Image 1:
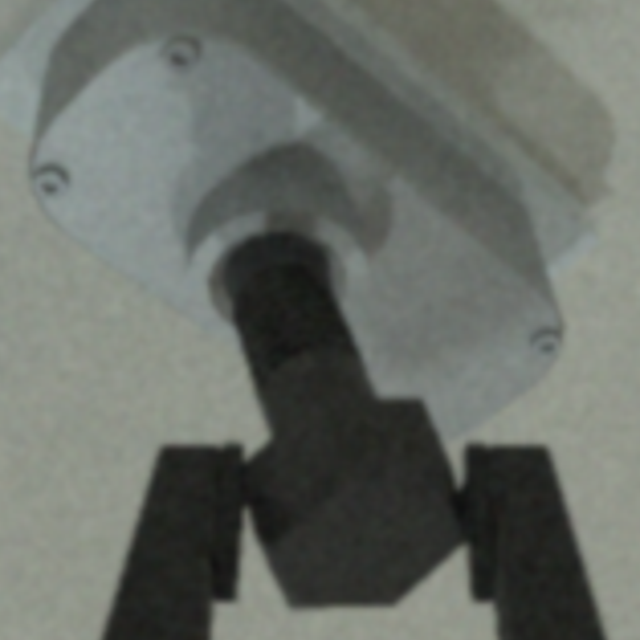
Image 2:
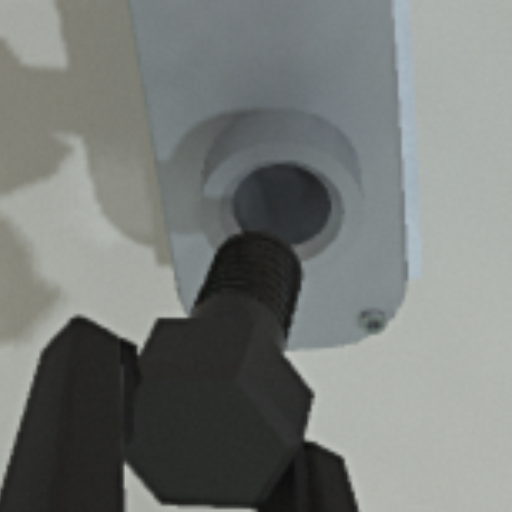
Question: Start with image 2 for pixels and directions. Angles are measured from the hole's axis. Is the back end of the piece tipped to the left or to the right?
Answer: left
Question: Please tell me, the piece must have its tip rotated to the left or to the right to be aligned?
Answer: To the left.
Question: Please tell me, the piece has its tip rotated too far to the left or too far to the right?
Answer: Too far to the right.
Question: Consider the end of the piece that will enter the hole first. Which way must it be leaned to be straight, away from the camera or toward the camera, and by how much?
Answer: Toward the camera, 6.1°
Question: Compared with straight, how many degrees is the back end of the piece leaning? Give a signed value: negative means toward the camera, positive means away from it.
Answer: -6.1°
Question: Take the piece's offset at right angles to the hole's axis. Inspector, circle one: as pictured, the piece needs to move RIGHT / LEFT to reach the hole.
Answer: Right
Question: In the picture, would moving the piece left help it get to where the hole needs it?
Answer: No
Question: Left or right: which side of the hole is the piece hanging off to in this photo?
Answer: left
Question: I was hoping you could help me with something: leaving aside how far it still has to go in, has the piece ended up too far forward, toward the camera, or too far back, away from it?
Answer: back
